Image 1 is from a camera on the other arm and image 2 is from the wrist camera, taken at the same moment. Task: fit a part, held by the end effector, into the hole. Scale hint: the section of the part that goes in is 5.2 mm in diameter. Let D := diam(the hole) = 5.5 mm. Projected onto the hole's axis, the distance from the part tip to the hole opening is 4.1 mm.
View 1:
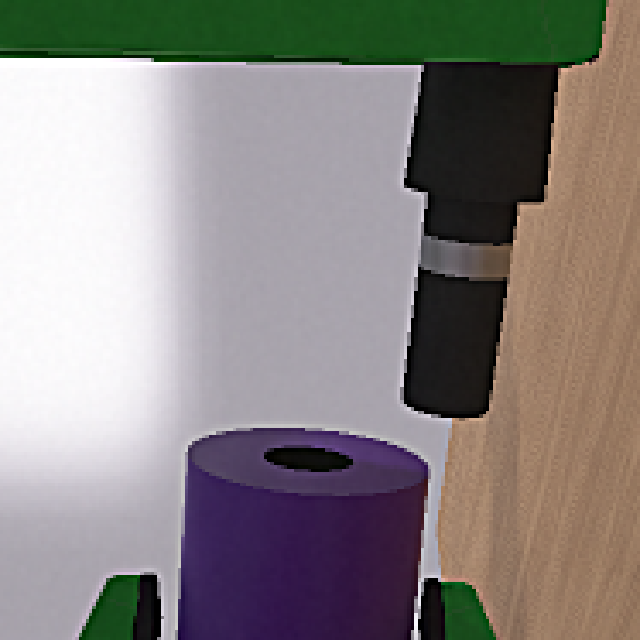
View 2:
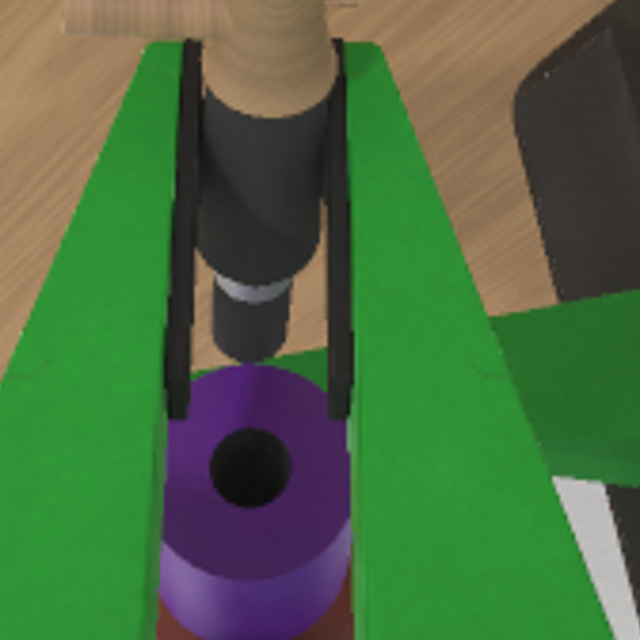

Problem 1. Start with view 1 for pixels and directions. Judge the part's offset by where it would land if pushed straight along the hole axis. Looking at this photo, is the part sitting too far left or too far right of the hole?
It's sitting too far right.
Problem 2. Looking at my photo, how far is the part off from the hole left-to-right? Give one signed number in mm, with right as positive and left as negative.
+8 mm
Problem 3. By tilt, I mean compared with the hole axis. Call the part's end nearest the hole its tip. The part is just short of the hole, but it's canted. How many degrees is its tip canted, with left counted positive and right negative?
+2°
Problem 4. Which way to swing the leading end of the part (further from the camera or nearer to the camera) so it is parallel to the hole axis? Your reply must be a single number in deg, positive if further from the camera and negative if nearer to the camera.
-2
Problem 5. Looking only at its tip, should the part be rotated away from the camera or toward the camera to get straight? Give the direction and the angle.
Toward the camera, 2°
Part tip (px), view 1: (444, 406)
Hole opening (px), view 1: (308, 458)
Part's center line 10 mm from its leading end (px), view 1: (467, 239)
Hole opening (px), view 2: (250, 467)
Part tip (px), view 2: (249, 329)
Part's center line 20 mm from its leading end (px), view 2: (262, 160)
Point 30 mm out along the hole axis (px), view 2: (251, 233)
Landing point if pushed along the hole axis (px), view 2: (249, 357)
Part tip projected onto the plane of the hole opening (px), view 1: (438, 471)
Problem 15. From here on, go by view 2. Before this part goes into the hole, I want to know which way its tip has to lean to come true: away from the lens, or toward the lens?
Away from the lens
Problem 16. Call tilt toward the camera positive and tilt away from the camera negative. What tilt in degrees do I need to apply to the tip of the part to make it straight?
-2°
